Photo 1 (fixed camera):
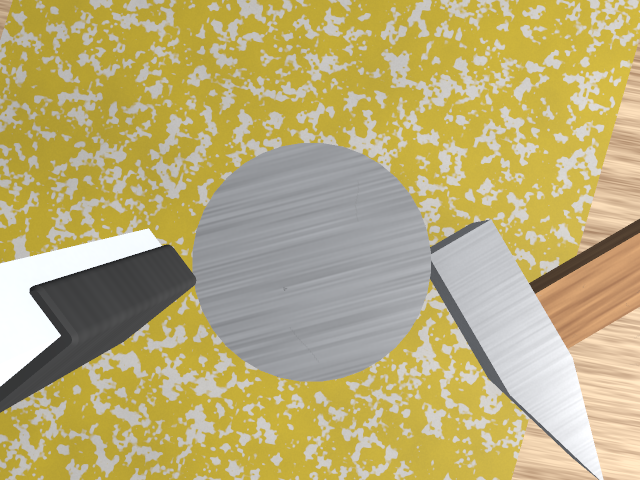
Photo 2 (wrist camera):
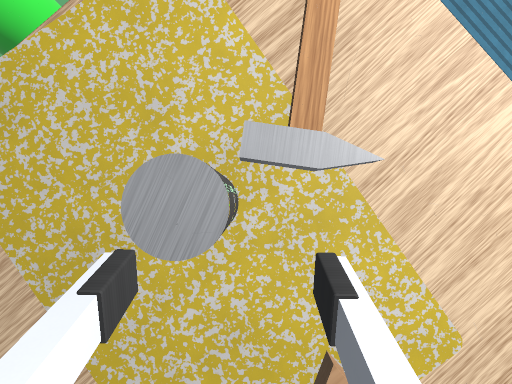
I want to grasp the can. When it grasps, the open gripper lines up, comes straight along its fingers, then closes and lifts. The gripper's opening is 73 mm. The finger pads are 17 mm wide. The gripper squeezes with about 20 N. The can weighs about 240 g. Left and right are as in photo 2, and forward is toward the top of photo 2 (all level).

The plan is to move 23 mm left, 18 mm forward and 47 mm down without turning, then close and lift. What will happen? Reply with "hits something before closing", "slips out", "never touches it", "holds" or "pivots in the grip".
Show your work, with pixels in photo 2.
Open fingertips: (123, 220) and (257, 222)
Their height above the table: 115 mm
Way in: clear.
The fingers overlap it by 22 mm from their tips.
Width at the pads: 52 mm
Once gripped, the pads press on it about 5° from head-on.
Weight: about 240 g
Center of mass: (196, 204)
The pads can hold that.
Answer: holds

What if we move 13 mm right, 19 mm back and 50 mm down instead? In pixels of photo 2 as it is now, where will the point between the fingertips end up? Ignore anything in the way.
(255, 287)

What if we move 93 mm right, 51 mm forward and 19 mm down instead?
(427, 153)

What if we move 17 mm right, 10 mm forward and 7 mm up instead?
(266, 250)

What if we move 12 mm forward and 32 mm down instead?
(230, 234)

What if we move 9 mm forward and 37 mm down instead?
(231, 239)

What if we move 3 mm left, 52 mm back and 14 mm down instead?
(221, 381)

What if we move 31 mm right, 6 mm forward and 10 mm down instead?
(297, 253)
